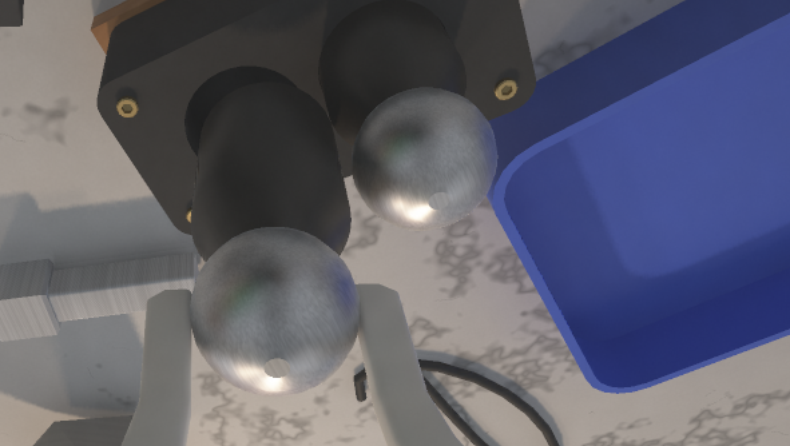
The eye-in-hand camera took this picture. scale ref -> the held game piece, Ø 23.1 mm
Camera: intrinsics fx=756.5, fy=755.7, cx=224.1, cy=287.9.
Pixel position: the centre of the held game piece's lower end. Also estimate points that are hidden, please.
(266, 145)
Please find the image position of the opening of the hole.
(246, 124)
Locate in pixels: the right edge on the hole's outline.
(309, 116)
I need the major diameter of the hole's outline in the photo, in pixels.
124 px
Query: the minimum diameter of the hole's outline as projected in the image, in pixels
110 px
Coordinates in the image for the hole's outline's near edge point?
(240, 66)
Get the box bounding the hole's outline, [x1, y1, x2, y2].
[184, 66, 309, 176]
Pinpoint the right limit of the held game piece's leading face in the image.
(331, 139)
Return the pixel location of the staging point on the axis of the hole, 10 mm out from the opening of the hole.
(249, 152)
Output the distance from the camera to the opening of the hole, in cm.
14.5 cm
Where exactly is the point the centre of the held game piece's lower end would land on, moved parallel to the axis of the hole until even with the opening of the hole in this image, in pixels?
(262, 108)
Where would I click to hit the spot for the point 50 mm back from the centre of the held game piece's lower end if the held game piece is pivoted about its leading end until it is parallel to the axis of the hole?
(293, 359)
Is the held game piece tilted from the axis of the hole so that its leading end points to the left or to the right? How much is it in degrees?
right, 2°
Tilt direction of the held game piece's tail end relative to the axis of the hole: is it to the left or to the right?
left
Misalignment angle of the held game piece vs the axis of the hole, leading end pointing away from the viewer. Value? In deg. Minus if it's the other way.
6
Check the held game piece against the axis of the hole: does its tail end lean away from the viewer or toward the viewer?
toward
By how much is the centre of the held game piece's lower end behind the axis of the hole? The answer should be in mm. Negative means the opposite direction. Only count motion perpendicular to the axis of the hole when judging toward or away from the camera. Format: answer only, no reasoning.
-2.9
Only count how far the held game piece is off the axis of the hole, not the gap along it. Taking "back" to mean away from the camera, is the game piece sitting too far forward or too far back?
too far forward
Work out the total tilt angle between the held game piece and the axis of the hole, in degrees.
6°
